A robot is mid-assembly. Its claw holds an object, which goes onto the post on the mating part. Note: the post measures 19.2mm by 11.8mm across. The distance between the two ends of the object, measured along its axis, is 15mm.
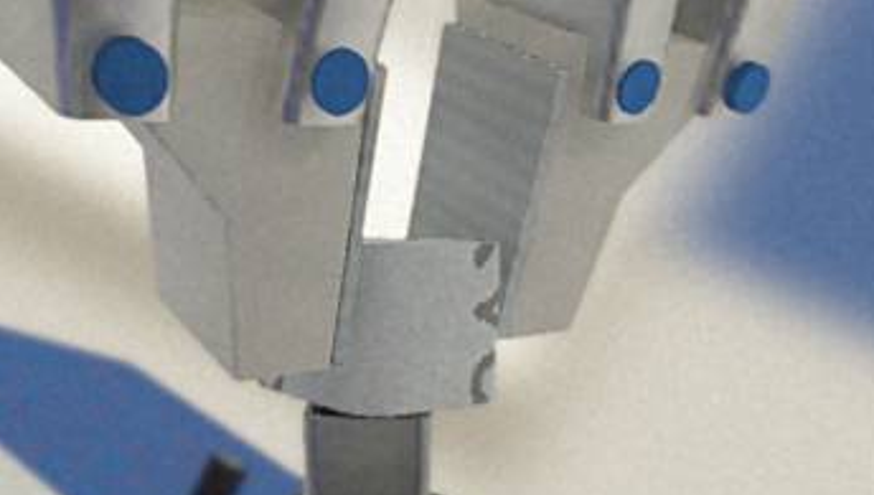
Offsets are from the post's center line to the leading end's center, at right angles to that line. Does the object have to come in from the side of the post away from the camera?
Yes
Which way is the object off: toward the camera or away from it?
Away from the camera, 2.9 mm.
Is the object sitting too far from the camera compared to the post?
Yes
